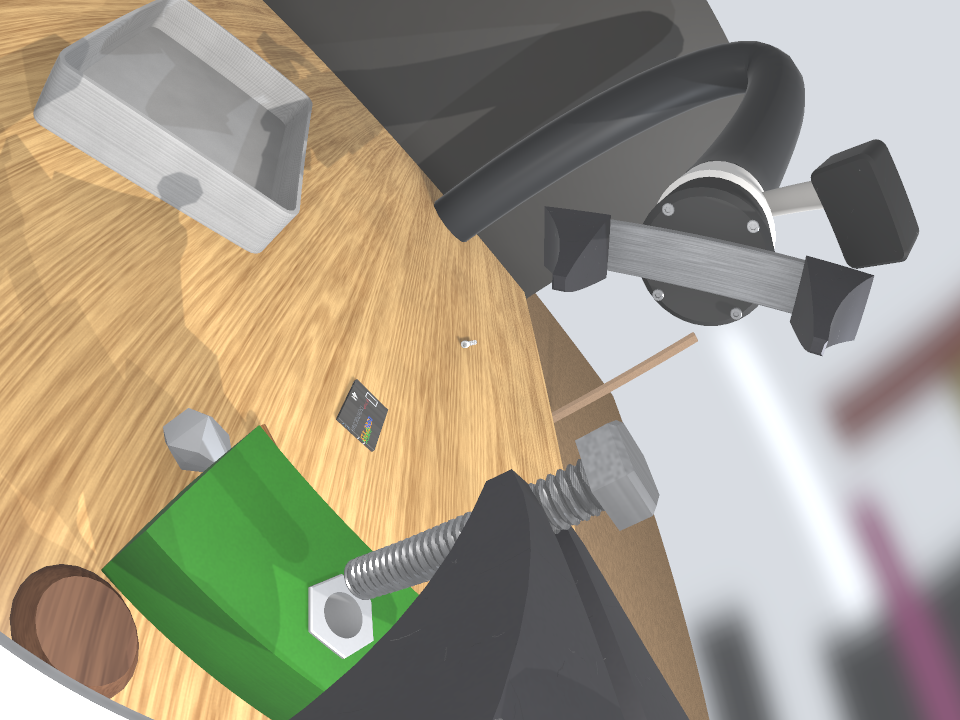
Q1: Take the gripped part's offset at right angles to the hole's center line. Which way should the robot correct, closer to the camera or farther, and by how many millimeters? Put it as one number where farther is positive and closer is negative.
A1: -0.7 mm

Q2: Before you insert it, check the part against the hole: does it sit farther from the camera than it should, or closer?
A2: Farther

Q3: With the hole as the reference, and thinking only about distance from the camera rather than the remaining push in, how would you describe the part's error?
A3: Further from the camera than the target

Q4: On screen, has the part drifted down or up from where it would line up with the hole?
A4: Up
